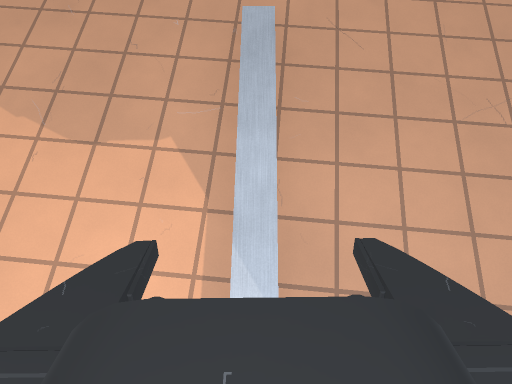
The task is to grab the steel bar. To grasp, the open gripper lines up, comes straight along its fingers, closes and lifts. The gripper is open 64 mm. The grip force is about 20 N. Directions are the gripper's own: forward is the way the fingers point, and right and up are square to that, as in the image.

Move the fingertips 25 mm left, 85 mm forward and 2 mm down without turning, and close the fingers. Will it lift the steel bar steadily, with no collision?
No

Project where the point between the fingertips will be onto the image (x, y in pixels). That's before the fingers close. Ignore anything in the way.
(209, 158)

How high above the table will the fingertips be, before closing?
14 mm
